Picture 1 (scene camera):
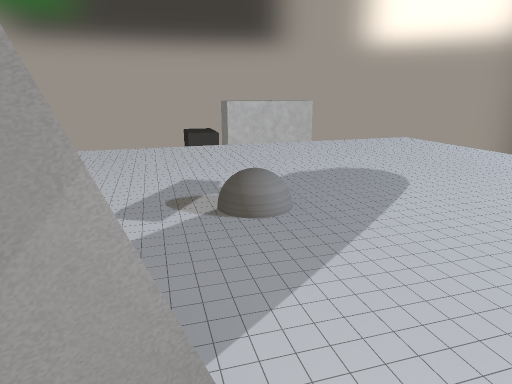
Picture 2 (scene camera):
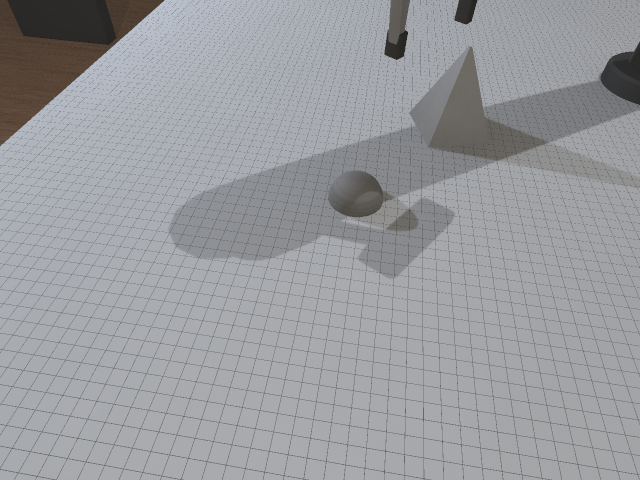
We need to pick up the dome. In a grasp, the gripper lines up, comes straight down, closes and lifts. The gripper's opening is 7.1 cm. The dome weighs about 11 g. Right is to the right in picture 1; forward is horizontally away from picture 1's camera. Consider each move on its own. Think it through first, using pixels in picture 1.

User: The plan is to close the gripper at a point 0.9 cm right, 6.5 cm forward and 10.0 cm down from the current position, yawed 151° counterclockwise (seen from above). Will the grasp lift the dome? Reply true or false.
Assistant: Open fingertips: (182, 201) and (277, 179)
Their height above the table: 0.5 cm
Way in: clear.
The fingers overlap it by 0.9 cm from their tips.
They meet a corner or a slope.
That's too steep for friction to hold.
Answer: false

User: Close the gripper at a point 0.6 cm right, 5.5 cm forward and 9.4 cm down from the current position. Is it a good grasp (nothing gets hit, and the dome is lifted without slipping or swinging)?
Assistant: Open fingertips: (198, 201) and (248, 170)
Their height above the table: 1.1 cm
Way in: clear.
The fingers overlap it by 0.5 cm from their tips.
They meet a corner or a slope.
That's too steep for friction to hold.
Answer: No
